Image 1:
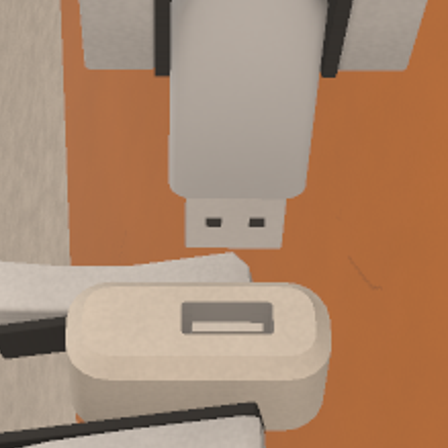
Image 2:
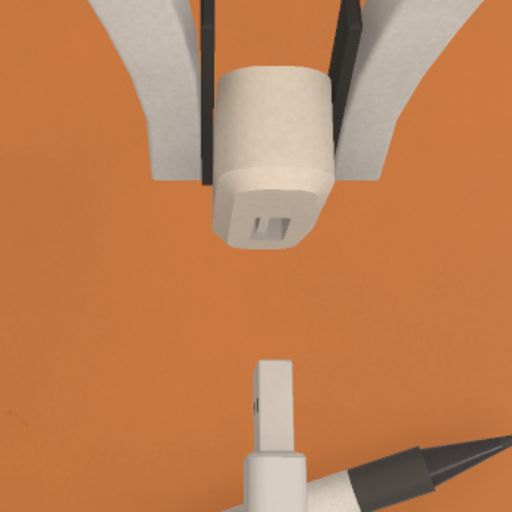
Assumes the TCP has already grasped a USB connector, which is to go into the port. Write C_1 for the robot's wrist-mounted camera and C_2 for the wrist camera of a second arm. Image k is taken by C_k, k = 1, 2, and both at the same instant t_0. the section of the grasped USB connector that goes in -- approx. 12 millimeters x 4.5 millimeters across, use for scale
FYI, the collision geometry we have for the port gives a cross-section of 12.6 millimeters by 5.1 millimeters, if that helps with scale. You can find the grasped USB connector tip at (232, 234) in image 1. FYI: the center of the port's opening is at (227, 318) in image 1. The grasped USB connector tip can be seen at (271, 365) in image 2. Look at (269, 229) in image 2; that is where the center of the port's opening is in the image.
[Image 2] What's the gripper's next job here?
It's lined up and straight, so guide it straight in.
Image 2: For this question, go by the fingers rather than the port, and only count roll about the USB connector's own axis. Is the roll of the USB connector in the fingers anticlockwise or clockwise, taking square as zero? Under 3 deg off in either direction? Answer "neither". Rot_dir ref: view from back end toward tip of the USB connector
neither
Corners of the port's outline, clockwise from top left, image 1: (180, 301), (272, 302), (274, 334), (181, 334)
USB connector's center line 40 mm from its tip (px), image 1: (247, 12)
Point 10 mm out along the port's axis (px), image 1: (230, 276)
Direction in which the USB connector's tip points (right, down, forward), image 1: [-0.01, 0.70, 0.72]
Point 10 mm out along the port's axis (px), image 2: (270, 298)
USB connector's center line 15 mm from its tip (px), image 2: (273, 478)
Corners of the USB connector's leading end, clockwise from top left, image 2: (258, 359), (292, 359), (283, 370), (252, 370)
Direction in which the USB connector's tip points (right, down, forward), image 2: [0.00, -0.95, 0.32]
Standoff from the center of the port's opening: 19.4 mm
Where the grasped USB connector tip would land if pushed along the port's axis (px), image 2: (269, 229)
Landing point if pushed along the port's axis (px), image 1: (227, 318)
